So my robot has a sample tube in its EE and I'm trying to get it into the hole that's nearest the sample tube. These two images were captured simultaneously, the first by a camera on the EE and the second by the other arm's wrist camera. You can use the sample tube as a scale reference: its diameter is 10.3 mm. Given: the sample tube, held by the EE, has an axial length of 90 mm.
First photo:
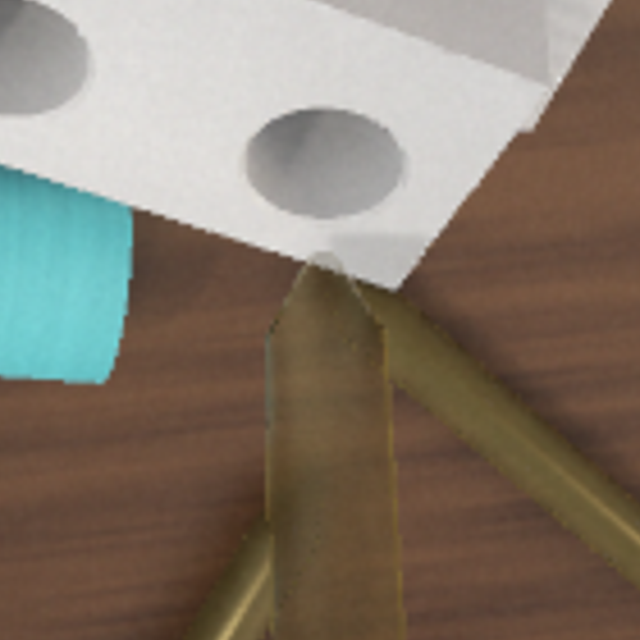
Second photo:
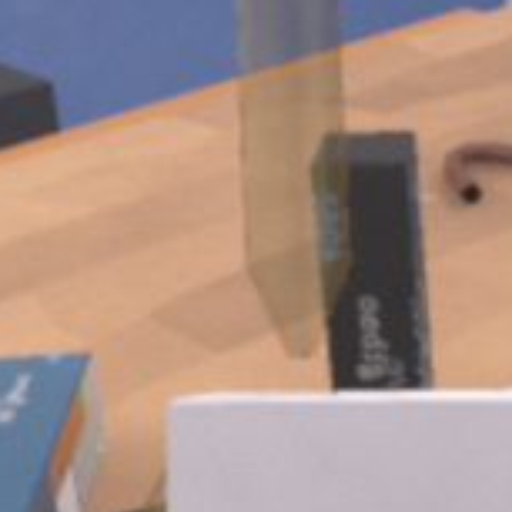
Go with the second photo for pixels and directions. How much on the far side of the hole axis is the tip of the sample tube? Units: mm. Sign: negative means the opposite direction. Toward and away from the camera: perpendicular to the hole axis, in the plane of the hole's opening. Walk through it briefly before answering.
The second photo: tip at (301, 357), hole at (329, 394)
The first photo: tip at (322, 261), hole at (323, 169)
Let g be the gap along the axis, d the offset away from the second photo's camera, and s the offset to the right in the second photo
s ≈ -2.7 mm
In the second photo it looks 3.7 mm out along the axis: 1.0 g + 0.02 d = 3.7
In the first photo it looks 7.9 mm out along the axis: 0.73 g + 0.65 d - 0.24 s = 7.9
Solving: g = 3.6 mm, d = 7.2 mm
So: 7.2
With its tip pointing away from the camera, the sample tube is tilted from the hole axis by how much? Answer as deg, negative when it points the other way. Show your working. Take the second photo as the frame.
Tip at (301, 357)
30 mm back along its center line: (289, 59)
If it were straight, that would be at (300, 60)
The difference has a component of 1.4 px toward the camera
At about 1.77 px/mm, that's 1.4 / 1.77 = 0.8 mm
Its tail end leans asin(0.8 / 30) = 2° that way, so its tip points away from the camera
So: 2
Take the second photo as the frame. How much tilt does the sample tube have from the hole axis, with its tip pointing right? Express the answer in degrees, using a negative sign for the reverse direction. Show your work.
Tip at (301, 357)
30 mm back along its center line: (289, 59)
If it were straight, that would be at (300, 60)
The difference has a component of 10.9 px left
At about 9.97 px/mm, that's 10.9 / 9.97 = 1.1 mm
Its tail end leans asin(1.1 / 30) = 2° that way, so its tip points right
So: 2
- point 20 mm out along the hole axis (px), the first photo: (320, 352)
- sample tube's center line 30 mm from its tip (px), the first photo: (334, 544)
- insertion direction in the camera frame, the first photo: [0.00, -0.82, 0.58]
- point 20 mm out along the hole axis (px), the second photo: (328, 187)
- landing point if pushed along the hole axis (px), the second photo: (301, 393)
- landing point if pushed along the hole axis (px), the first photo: (323, 230)
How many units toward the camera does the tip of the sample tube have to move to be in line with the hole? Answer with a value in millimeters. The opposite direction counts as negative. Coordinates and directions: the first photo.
7.7
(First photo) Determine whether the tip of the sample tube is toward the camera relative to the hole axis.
no
